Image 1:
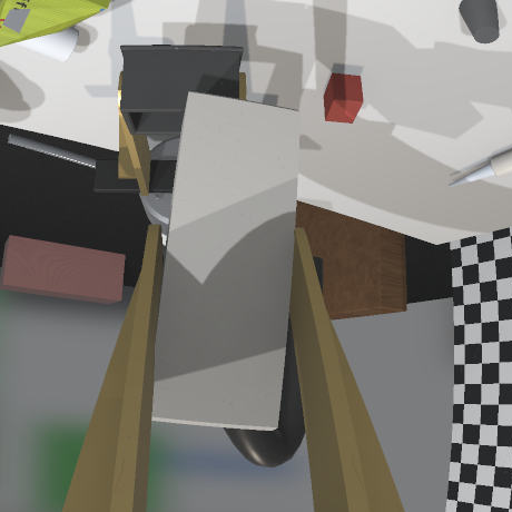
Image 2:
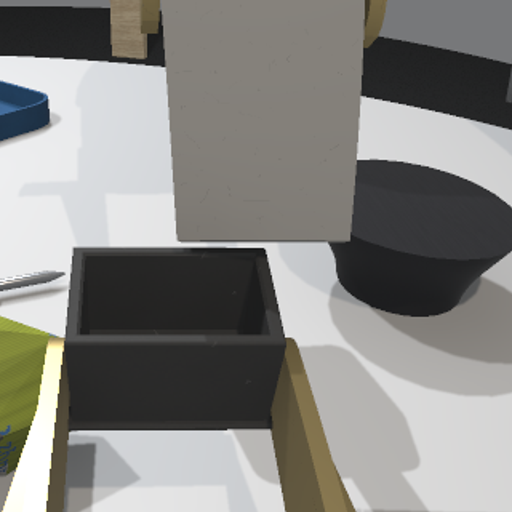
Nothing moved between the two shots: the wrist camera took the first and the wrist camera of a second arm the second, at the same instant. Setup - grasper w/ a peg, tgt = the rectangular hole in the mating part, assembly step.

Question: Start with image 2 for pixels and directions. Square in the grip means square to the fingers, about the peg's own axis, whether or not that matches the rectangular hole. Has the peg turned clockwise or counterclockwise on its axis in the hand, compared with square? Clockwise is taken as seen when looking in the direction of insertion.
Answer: Clockwise

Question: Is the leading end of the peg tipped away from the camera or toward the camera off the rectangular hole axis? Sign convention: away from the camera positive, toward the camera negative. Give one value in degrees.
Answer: -8

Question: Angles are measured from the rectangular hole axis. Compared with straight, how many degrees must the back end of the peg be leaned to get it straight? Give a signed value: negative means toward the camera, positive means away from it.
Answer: -8°

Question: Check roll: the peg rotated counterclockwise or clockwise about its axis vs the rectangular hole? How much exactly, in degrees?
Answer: Clockwise, 6°

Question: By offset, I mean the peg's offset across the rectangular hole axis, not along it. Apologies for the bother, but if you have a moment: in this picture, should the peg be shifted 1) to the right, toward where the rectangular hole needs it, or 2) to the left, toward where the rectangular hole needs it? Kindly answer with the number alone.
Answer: 2

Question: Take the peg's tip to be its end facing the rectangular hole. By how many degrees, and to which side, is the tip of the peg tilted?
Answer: 7° to the right

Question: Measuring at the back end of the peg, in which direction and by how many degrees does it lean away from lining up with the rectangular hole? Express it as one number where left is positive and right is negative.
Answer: +7°

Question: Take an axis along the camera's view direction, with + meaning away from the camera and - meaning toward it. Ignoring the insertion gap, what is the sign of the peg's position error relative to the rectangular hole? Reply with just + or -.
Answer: +

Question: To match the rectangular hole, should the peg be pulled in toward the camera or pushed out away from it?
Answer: Pulled in
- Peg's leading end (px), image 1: (238, 115)
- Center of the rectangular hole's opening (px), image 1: (180, 123)
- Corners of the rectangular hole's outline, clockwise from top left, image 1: (128, 112), (230, 114), (226, 134), (136, 133)
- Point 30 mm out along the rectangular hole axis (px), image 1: (177, 199)
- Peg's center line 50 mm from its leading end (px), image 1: (225, 255)
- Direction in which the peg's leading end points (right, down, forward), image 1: [0.11, -0.97, 0.20]
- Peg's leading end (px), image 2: (261, 219)
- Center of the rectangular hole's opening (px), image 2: (173, 290)
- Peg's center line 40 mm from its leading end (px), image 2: (260, 48)
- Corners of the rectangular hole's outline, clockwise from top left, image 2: (85, 253), (254, 255), (270, 332), (79, 332)
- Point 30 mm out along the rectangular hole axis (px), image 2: (180, 166)
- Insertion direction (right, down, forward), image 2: [-0.02, 0.65, 0.76]
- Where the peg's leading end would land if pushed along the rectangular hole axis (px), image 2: (259, 231)
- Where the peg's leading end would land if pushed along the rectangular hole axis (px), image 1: (238, 106)

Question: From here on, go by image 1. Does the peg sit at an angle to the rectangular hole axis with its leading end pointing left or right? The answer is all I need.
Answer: Right

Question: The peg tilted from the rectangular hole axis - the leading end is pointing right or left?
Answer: Right
